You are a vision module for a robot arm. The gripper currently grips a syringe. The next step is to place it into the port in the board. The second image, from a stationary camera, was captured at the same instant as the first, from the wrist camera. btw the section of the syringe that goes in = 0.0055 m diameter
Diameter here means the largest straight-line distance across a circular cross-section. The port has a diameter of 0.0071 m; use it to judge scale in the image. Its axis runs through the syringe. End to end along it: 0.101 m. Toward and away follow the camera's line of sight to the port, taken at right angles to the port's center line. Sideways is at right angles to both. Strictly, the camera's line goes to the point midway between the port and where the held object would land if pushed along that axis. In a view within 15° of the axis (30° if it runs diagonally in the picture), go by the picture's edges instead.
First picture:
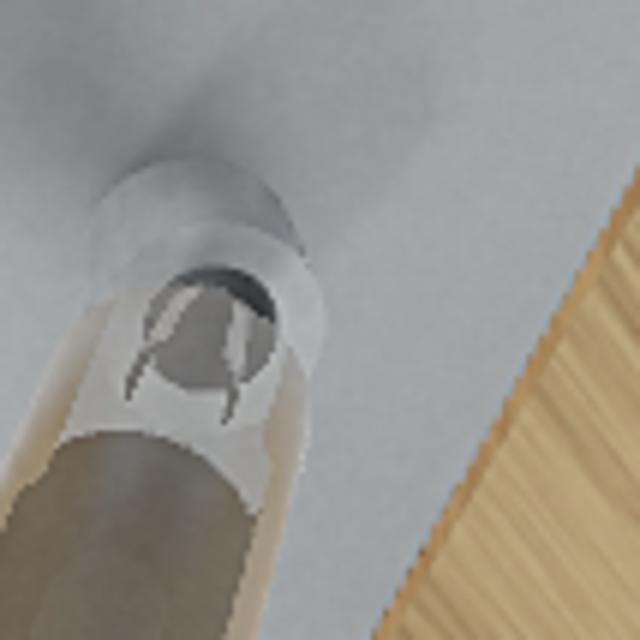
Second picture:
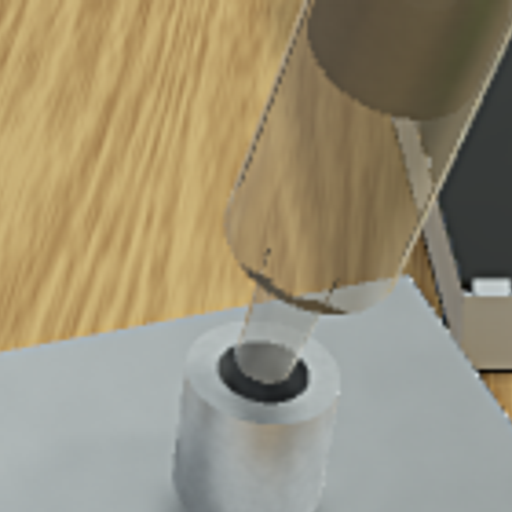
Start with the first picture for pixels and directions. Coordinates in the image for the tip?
(204, 325)
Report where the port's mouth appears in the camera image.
(211, 330)
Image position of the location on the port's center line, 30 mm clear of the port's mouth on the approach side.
(288, 561)
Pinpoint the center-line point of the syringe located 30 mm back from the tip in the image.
(128, 543)
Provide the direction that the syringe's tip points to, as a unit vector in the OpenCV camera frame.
[0.30, -0.42, 0.86]
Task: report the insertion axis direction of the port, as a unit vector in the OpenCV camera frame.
[0.07, -0.44, 0.89]
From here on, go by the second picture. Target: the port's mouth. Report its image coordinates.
(263, 372)
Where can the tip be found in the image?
(263, 359)
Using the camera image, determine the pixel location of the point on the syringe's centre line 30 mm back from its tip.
(387, 63)
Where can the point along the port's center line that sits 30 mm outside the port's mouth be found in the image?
(316, 20)
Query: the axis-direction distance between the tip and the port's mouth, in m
0.002 m
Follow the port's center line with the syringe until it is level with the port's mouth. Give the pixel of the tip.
(260, 382)
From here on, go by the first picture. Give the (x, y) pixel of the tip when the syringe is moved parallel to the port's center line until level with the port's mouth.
(200, 310)
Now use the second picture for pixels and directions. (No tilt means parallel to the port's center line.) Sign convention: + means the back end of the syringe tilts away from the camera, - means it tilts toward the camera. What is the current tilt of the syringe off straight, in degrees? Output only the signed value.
-9
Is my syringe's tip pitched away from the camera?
Yes.
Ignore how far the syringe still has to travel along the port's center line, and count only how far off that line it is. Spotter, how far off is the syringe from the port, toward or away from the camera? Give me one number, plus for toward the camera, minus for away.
+1 mm
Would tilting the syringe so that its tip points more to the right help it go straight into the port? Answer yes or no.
yes
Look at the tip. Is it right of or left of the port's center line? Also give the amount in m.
0.000 m
